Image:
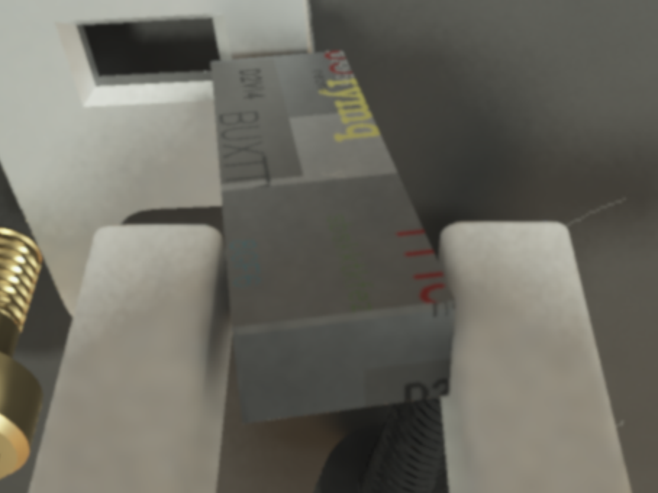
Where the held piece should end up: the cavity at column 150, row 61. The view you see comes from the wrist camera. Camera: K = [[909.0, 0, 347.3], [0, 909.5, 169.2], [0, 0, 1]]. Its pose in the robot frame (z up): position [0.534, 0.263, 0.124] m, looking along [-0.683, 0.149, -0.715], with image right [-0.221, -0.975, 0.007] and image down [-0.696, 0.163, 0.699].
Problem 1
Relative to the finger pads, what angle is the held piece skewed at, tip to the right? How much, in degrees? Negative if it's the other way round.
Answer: -9

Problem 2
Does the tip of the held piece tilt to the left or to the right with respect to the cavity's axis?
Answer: Left

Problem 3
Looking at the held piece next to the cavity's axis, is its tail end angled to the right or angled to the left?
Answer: Right

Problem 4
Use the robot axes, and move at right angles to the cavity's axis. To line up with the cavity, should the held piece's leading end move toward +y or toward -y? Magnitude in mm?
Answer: +y, 16.0 mm

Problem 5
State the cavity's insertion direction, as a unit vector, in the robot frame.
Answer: [0.00, 0.00, -1.00]

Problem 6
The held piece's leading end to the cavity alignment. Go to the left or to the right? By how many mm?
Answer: Left, 16.7 mm

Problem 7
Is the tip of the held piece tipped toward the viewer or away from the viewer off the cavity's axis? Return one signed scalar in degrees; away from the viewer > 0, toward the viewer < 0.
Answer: 18

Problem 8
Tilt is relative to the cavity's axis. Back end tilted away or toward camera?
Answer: toward

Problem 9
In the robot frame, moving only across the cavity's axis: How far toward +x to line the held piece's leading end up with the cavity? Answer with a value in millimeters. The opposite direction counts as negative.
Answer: 5.2

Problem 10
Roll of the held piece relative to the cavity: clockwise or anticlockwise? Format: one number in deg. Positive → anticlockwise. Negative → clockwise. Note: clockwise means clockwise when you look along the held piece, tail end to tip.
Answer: -3

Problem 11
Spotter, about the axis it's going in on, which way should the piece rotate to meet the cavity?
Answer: Counterclockwise

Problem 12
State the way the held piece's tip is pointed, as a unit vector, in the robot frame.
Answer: [-0.25, 0.21, -0.95]

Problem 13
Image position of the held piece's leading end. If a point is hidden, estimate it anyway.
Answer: x=279, y=88

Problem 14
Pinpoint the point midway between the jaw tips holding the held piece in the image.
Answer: x=332, y=266

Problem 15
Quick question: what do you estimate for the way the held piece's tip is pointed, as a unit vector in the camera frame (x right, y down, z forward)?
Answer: [-0.16, -0.46, 0.88]

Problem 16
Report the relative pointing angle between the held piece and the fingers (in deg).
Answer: 19°

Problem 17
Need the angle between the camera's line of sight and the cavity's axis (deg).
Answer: 39°

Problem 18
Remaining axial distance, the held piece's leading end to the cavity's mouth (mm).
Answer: 3.6 mm

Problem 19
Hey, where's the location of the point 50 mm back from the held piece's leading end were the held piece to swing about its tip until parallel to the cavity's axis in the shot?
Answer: x=252, y=446
